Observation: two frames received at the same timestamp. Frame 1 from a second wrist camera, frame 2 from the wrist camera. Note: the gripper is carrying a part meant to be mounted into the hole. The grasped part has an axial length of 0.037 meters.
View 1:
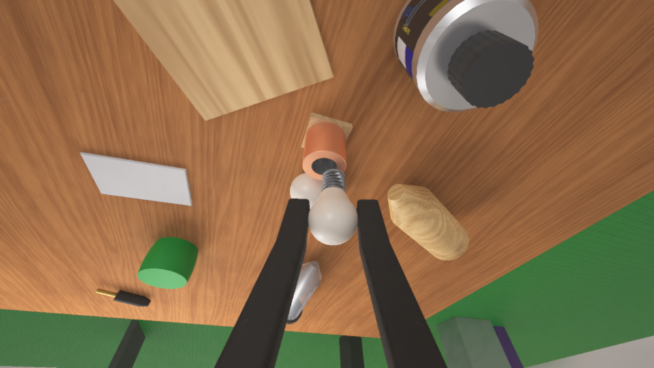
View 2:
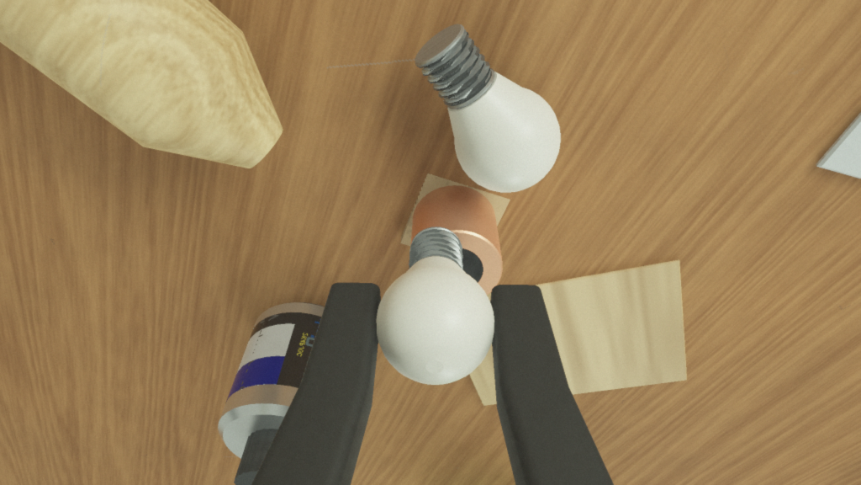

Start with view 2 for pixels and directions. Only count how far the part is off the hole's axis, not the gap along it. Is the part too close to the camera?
Yes.

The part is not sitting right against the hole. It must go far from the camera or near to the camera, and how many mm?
Far from the camera, by 6.8 mm.

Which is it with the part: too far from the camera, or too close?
Too close to the camera, 6.8 mm.

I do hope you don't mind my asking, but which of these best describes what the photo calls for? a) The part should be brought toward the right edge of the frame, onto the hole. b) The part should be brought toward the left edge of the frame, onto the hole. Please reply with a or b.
a

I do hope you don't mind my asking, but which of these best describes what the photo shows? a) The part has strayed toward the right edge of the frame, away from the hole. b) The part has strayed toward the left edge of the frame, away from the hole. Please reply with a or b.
b

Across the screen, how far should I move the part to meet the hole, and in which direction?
4.5 mm to the right
